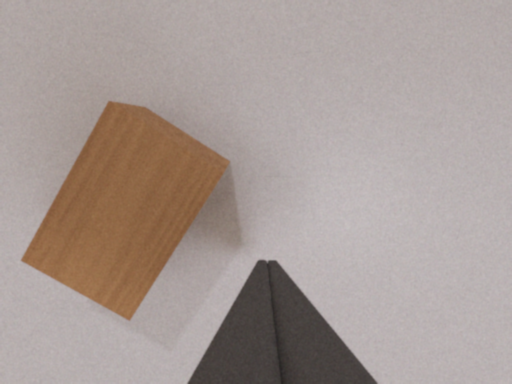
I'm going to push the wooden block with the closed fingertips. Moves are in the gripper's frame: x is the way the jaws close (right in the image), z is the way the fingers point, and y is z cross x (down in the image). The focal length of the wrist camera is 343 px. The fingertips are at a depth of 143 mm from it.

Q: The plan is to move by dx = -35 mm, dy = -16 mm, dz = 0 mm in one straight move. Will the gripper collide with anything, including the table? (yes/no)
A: yes

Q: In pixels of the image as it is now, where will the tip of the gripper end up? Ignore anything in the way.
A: (181, 238)

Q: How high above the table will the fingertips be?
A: 31 mm
